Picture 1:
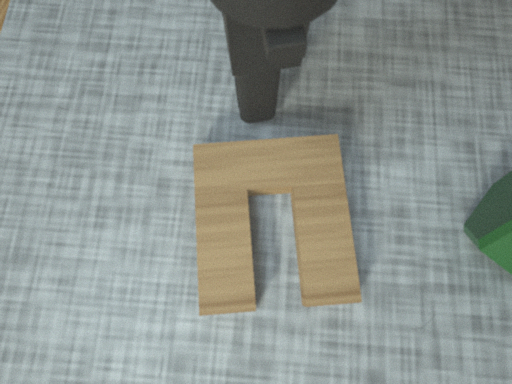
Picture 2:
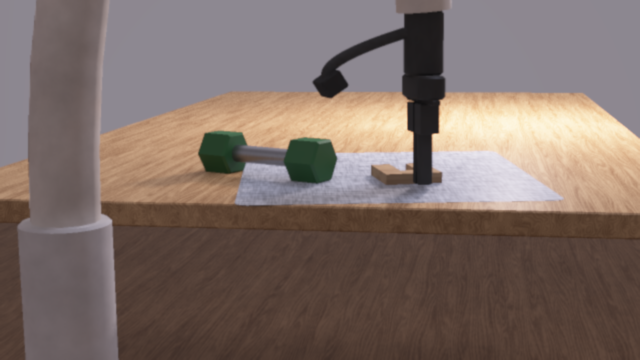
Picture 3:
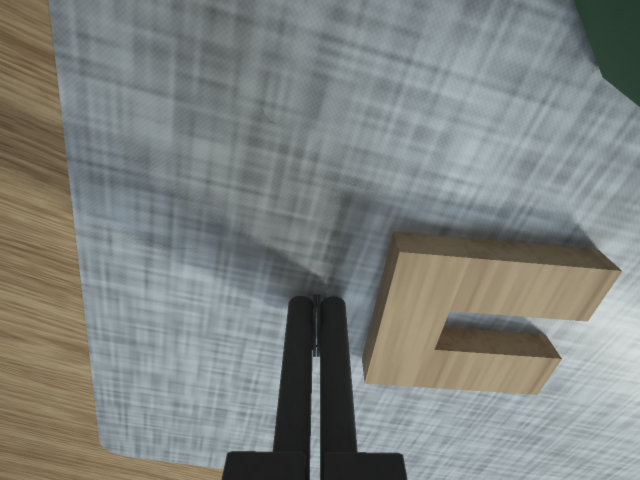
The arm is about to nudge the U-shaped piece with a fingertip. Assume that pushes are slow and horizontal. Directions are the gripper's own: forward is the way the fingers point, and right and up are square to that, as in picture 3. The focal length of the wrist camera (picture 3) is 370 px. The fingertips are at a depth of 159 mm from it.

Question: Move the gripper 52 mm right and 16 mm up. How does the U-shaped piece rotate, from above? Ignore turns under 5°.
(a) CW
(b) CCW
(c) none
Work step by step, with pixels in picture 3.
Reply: The push goes from (316, 311) to (445, 284).
In picture 3, it goes mostly right.
The center of mass is at (464, 320).
The push's line passes above the center of mass.
Pushing right, above the center of mass, turns it clockwise.
Answer: a
